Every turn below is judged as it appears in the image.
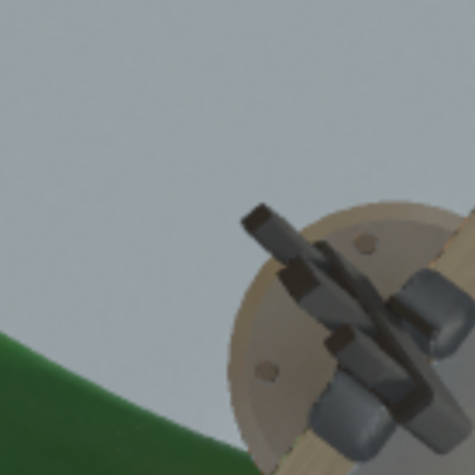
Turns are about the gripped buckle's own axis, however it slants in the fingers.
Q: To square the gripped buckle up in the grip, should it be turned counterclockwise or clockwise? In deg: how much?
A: 16° counterclockwise
